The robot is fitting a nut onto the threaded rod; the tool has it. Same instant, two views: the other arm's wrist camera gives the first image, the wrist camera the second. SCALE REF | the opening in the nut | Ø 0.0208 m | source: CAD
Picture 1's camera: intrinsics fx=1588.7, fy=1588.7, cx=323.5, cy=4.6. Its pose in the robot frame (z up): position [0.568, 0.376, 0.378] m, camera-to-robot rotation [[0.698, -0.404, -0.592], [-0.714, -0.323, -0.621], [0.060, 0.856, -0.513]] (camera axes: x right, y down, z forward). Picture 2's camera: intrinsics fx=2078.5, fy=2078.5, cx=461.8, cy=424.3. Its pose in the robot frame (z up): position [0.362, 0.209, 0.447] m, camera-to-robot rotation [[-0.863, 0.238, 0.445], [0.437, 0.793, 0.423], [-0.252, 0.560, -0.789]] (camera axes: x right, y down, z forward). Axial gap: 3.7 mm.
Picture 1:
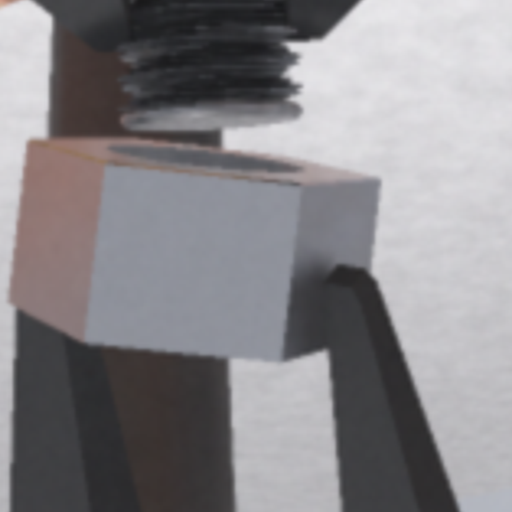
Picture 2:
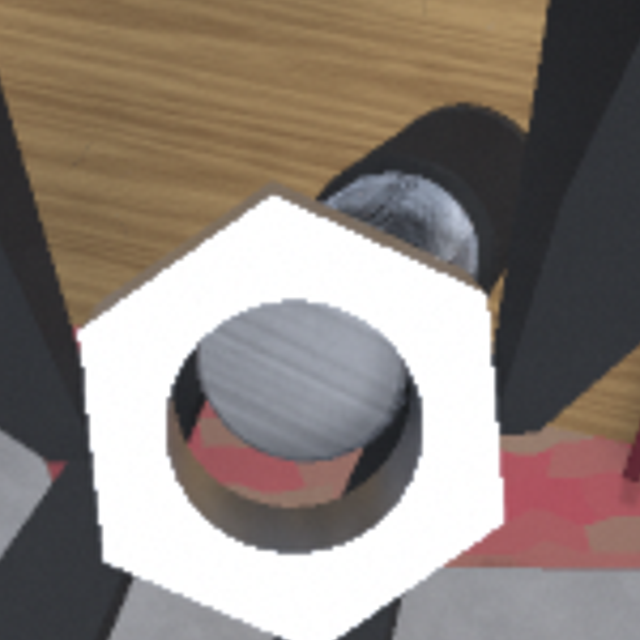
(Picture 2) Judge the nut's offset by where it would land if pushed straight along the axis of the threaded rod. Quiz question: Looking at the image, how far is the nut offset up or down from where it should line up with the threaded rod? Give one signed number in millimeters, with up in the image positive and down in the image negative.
-2 mm
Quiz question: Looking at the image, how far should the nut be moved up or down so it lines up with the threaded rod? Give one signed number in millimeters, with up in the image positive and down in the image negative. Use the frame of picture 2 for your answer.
+2 mm
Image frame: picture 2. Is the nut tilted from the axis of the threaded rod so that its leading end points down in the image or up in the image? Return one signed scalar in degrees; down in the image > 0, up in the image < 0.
3
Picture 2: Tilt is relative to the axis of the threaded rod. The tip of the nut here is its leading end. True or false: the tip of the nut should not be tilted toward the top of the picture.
False
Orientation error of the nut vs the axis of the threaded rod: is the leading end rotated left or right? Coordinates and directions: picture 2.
Left
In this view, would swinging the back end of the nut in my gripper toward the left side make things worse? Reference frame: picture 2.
No
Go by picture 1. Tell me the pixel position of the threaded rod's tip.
(212, 123)
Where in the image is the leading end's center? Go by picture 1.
(205, 158)
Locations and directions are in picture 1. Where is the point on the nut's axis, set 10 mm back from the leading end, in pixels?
(194, 254)
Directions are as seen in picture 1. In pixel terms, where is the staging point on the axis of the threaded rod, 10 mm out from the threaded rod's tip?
(217, 219)
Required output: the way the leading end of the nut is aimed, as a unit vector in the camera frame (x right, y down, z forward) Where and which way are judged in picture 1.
[0.12, -0.99, 0.02]
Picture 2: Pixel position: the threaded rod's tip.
(299, 359)
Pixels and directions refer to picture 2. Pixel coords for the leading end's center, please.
(292, 391)
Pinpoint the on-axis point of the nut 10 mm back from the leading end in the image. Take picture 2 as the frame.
(294, 412)
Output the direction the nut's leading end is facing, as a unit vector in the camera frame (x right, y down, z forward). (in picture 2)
[-0.09, -0.19, 0.98]
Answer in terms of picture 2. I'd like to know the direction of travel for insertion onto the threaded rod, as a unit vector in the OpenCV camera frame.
[0.12, -0.24, 0.96]
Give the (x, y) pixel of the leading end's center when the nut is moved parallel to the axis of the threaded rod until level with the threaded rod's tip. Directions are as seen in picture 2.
(301, 382)
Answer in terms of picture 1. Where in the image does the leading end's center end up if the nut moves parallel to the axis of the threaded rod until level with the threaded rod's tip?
(203, 122)
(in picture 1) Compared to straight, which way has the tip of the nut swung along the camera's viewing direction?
Toward the camera
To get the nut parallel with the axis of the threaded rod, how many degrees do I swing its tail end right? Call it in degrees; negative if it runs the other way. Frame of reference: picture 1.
10
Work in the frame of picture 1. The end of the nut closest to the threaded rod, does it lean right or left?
It leans right.
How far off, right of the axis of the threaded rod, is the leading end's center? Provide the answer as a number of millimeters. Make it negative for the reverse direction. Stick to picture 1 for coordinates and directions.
-1
